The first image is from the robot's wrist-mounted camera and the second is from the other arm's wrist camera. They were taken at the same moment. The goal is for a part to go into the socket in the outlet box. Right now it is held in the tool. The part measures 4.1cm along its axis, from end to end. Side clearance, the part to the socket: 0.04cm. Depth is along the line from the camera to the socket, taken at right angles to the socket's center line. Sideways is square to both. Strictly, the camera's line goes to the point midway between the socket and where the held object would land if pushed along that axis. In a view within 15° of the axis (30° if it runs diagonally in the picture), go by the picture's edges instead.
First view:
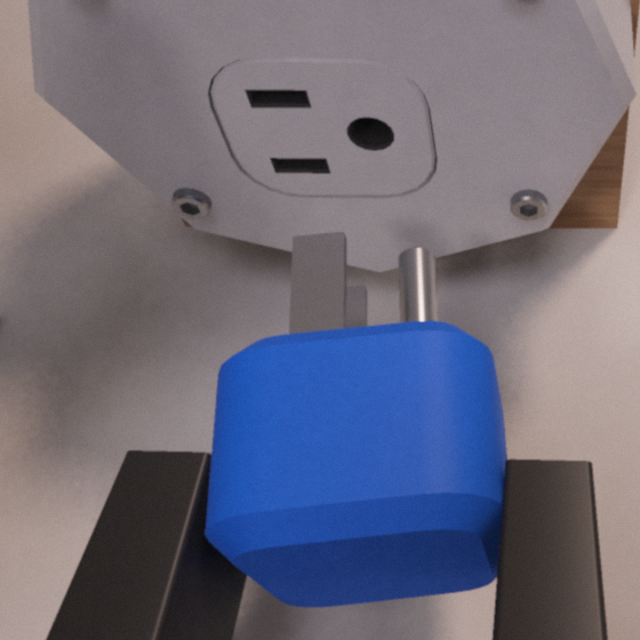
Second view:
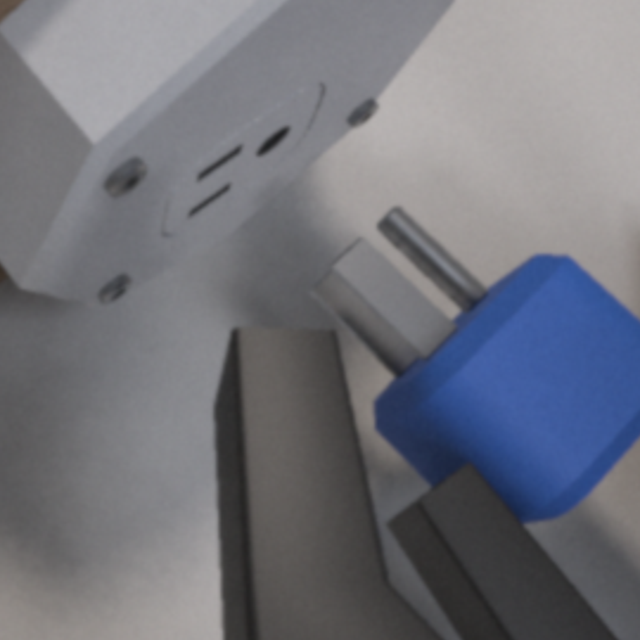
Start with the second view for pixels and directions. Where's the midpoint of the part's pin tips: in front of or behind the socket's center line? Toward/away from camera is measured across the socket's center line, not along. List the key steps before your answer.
The second view: leading end at (358, 241), socket at (242, 163)
The first view: leading end at (371, 259), socket at (327, 134)
Let g be the gap along the axis, d the offset away from the second view's camera, and s the offset to the right in the second view
s ≈ 4.9 mm
In the second view it looks 19.2 mm out along the axis: 0.97 g + 0.26 d = 19.2
In the first view it looks 8.2 mm across the axis (right is positive): 0.67 d + 0.74 s = 8.2
Solving: g = 18.0 mm, d = 6.8 mm
Final answer: behind
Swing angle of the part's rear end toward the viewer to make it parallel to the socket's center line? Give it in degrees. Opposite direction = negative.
6
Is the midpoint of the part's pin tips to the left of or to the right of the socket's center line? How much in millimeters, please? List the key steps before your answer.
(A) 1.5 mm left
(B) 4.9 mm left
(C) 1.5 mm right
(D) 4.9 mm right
Leading end at (358, 241), socket at (242, 163)
Gap along the axis ≈ 18.1 mm
Pushed straight in, it lands at (275, 149)
Its miss has a component of 33.6 px to the right
Scale that way ≈ 6.9 px/mm
Offset = 33.6 / 6.9 = 4.9 mm
Final answer: D
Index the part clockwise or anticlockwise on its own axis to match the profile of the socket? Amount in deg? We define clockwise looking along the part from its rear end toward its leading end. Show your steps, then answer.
Across its leading end, its midline runs from (319, 278) to (396, 205)
Matched to the socket, that would run from (319, 277) to (395, 205)
So it's rolled about 2° anticlockwise
Final answer: 2° clockwise
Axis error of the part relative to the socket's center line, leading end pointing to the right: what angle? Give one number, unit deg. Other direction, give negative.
-4
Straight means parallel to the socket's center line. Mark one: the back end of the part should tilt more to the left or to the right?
left
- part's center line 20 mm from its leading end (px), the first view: (372, 398)
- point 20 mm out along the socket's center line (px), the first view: (306, 250)
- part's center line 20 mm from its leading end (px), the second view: (465, 343)
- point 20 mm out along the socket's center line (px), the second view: (336, 268)
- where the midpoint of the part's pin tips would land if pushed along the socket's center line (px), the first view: (385, 156)
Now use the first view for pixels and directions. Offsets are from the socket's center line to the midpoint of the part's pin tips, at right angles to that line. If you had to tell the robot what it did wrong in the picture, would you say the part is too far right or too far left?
I'd say it's too far right.
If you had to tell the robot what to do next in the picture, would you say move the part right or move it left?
I'd say move it left.
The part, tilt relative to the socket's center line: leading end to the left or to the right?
left
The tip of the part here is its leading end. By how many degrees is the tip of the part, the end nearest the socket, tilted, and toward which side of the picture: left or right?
7° to the left
